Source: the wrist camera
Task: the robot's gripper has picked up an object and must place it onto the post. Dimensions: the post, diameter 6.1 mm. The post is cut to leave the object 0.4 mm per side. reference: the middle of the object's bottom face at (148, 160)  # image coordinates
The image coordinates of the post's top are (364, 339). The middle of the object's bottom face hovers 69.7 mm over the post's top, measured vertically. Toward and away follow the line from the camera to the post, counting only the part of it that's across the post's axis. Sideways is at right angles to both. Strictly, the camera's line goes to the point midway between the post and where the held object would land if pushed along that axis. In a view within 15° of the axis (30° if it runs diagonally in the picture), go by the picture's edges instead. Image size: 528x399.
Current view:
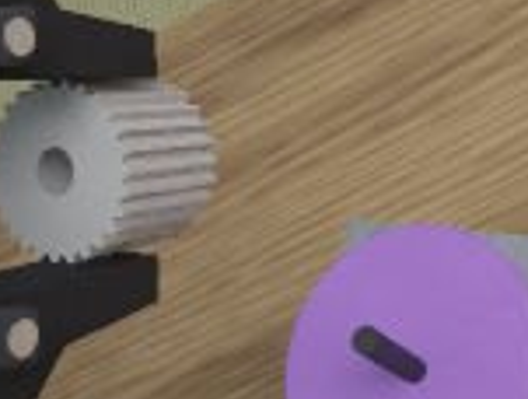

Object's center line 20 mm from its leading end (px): (60, 170)
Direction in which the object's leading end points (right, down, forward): [0.42, -0.01, 0.91]
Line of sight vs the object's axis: 38 deg
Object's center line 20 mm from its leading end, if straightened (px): (63, 103)
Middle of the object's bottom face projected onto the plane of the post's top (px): (350, 297)

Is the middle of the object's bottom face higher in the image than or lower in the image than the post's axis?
Higher

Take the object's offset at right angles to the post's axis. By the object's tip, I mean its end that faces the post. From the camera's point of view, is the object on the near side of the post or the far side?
The far side.

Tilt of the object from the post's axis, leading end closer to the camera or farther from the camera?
Farther

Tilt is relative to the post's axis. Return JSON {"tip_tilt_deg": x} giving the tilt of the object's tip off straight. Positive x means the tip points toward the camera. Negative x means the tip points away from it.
{"tip_tilt_deg": -17}

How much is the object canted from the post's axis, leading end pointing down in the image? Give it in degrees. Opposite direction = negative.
-24
